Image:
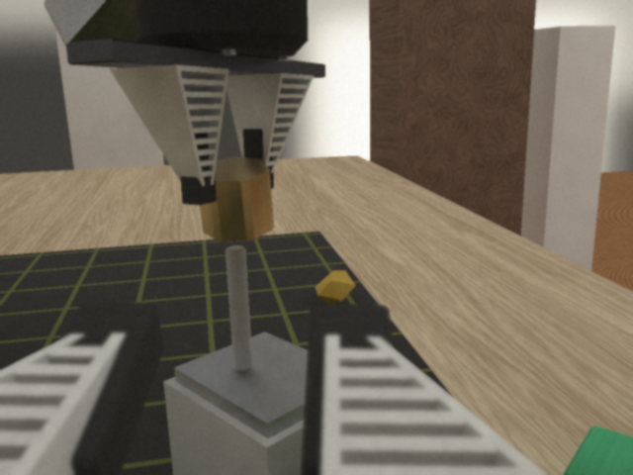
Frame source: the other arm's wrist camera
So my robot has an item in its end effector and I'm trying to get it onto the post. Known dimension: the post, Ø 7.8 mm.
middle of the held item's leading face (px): (239, 227)
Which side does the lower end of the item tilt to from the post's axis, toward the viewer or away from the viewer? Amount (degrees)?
11° away
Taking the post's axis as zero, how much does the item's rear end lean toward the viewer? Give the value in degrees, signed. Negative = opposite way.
+11
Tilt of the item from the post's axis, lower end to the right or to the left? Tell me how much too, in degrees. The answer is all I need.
3° right
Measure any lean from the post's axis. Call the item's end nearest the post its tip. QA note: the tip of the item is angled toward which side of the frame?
Right
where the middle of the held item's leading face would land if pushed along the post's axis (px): (240, 247)
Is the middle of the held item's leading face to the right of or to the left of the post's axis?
right
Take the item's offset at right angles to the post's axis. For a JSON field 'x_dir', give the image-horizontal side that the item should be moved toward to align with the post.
left
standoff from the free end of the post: 8 mm
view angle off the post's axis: 74°
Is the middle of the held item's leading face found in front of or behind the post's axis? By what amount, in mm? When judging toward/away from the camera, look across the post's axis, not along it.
1 mm in front
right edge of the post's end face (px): (242, 246)
